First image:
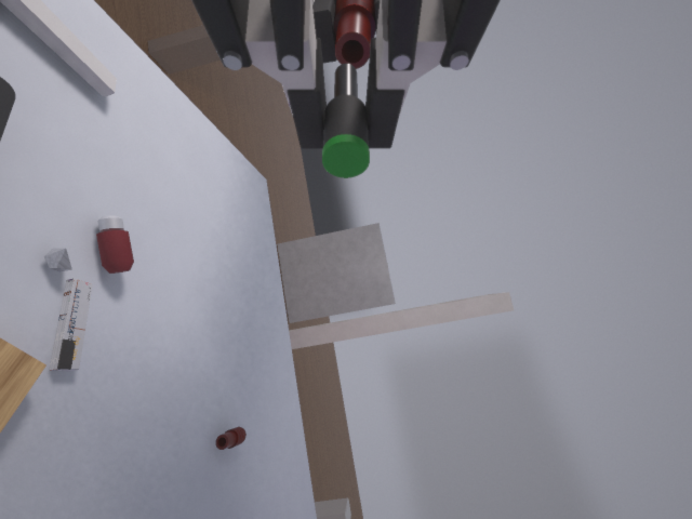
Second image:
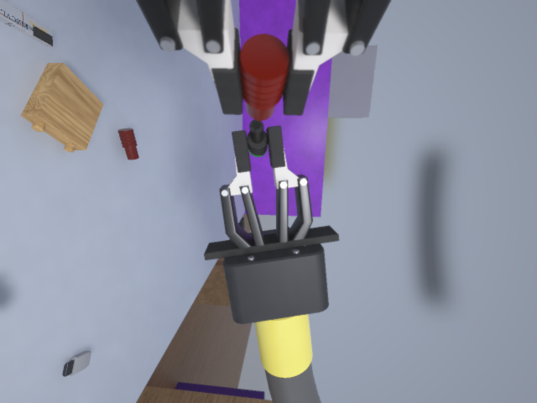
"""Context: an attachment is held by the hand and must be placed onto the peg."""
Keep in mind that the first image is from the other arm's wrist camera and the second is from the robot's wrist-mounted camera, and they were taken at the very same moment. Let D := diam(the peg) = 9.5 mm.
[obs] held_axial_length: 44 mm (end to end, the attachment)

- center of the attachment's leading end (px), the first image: (352, 51)
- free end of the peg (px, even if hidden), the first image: (345, 72)
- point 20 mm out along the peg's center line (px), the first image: (345, 46)
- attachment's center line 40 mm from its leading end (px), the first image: (355, 9)
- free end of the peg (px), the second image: (256, 125)
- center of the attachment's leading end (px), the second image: (260, 107)
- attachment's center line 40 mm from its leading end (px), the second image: (264, 62)
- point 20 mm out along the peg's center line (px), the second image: (255, 111)
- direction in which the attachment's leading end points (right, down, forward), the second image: [-0.07, 0.07, 0.99]
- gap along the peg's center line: 2.0 cm
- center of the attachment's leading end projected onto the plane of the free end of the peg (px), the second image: (260, 121)
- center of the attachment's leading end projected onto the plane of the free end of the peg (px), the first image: (353, 77)
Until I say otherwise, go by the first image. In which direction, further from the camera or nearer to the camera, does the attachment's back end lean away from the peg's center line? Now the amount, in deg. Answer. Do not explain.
nearer, 0.2°
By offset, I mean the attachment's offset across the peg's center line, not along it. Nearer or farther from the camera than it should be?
farther
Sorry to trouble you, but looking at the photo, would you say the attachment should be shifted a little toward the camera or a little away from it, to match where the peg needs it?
toward
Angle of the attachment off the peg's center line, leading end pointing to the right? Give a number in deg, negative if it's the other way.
-2.8
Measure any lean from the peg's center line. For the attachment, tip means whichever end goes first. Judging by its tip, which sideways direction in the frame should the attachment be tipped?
Right
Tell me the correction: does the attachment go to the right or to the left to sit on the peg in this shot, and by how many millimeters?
To the left, 3 millimeters
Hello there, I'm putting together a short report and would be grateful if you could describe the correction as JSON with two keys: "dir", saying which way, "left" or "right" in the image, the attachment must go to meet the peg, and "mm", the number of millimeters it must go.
{"dir": "left", "mm": 3}
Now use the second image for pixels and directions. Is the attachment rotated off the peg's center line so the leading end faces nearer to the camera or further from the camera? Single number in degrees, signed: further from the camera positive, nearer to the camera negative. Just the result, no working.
0.0
